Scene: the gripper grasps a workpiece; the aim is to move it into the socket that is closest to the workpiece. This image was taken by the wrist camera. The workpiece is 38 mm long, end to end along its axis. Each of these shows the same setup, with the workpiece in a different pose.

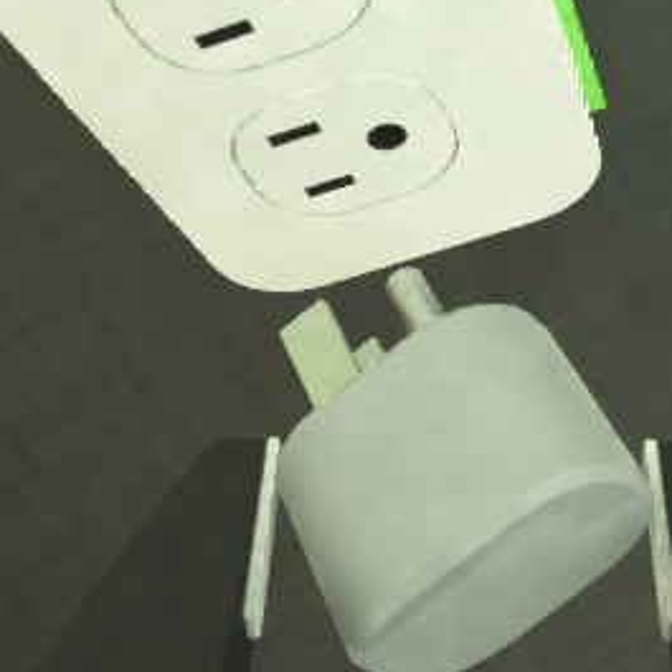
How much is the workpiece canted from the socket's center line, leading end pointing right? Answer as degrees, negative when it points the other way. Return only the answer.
-18
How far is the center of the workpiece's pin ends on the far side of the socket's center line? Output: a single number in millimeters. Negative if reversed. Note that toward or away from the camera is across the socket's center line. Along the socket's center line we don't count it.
-4
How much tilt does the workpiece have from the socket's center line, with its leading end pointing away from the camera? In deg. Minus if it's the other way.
5
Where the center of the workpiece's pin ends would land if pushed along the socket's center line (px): (343, 132)
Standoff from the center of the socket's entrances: 28 mm

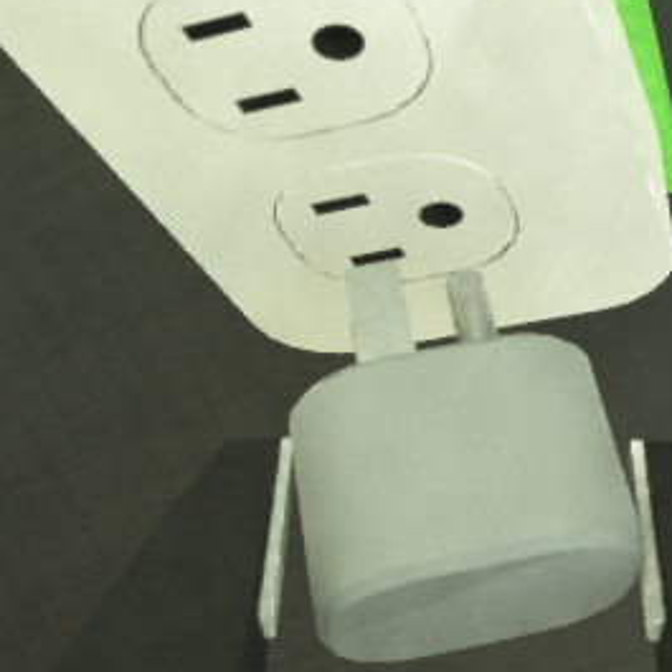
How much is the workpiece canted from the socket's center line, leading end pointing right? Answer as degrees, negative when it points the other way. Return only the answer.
-11
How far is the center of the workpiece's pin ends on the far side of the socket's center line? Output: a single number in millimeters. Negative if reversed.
-2
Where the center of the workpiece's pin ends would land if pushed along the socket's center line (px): (415, 214)
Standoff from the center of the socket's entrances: 11 mm

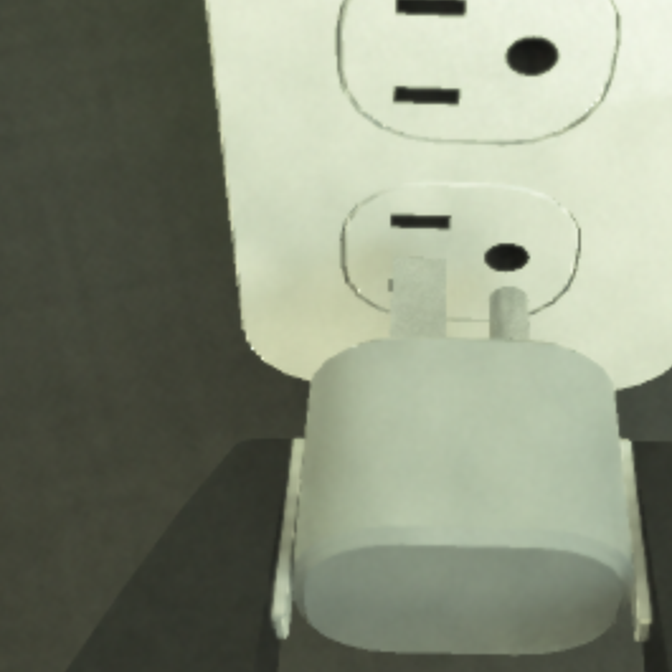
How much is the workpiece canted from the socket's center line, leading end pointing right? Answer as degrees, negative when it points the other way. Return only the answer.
0
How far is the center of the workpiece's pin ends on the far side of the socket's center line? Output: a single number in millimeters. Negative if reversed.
0
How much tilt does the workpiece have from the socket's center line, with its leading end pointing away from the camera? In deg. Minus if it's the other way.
0
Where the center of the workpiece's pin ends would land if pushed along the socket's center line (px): (459, 255)
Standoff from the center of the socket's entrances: 6 mm

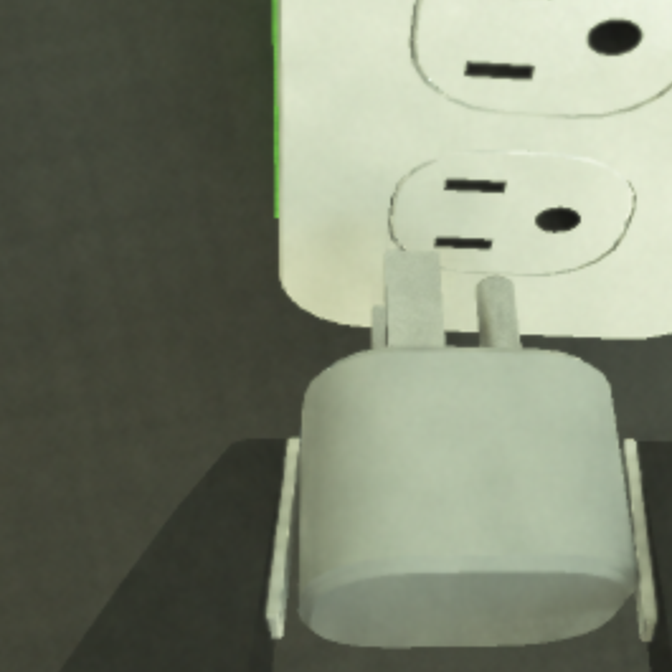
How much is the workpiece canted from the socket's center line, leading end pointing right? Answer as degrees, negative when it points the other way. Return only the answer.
-3
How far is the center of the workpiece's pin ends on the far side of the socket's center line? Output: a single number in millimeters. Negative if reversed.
2
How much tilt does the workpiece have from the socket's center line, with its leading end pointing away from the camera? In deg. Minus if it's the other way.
0
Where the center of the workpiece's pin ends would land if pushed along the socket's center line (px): (446, 225)
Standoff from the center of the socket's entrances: 8 mm

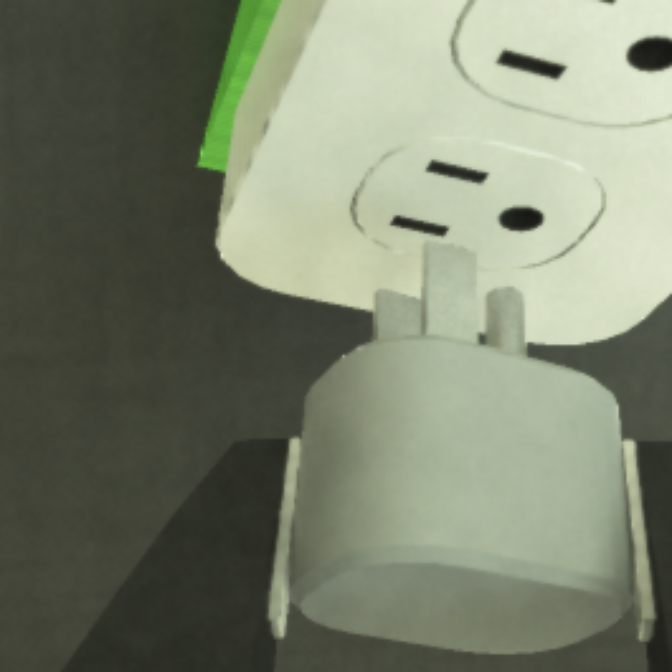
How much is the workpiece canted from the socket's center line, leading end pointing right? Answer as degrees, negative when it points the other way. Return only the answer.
0
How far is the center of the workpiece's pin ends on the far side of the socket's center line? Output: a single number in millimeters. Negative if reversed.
3
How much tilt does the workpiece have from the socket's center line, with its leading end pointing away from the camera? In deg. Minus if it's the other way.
1
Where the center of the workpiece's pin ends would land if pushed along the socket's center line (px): (463, 222)
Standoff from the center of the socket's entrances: 8 mm

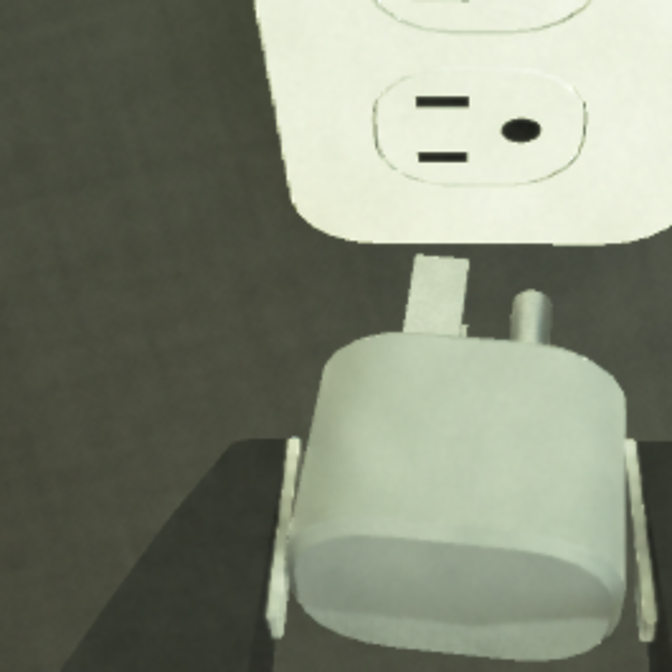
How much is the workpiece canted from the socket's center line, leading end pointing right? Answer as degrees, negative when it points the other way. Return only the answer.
5
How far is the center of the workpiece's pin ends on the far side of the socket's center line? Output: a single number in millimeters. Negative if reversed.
-6
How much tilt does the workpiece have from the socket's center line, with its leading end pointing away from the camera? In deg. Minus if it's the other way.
8
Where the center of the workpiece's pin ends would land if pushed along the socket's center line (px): (482, 105)
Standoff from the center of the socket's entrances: 30 mm

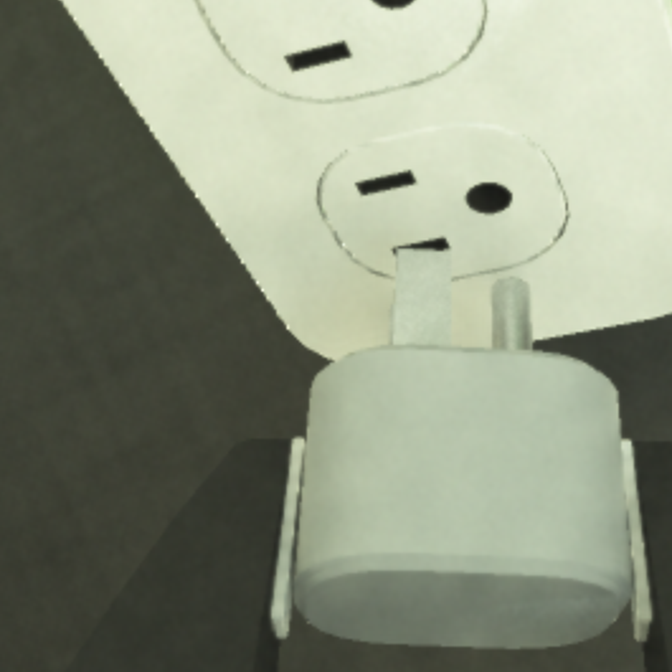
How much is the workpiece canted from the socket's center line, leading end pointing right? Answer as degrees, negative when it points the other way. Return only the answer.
0
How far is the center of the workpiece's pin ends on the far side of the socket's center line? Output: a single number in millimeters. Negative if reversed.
4
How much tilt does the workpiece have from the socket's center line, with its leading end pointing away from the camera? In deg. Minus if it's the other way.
-8
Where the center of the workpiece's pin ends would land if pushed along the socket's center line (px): (462, 229)
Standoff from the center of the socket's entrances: 8 mm

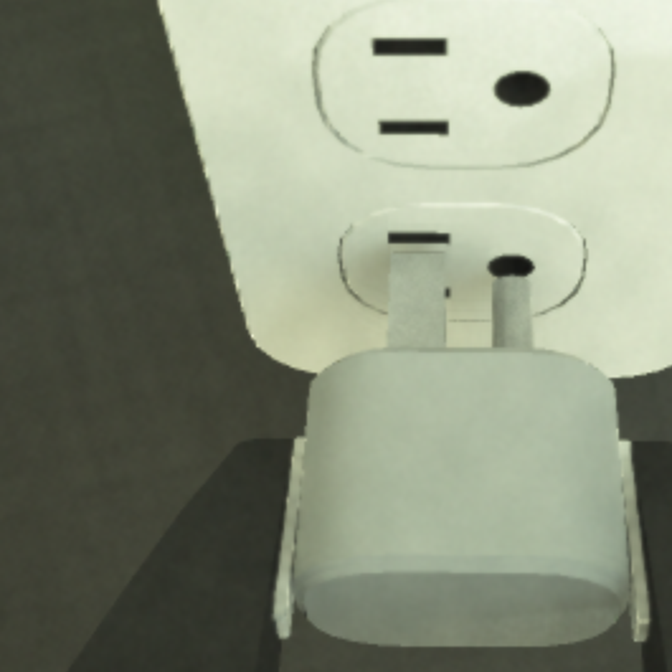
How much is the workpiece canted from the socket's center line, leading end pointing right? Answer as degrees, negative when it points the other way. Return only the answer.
0
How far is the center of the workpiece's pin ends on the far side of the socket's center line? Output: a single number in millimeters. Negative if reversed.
0
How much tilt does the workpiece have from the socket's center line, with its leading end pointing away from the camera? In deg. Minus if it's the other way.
0
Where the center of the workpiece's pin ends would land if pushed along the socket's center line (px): (462, 266)
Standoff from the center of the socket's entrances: 2 mm
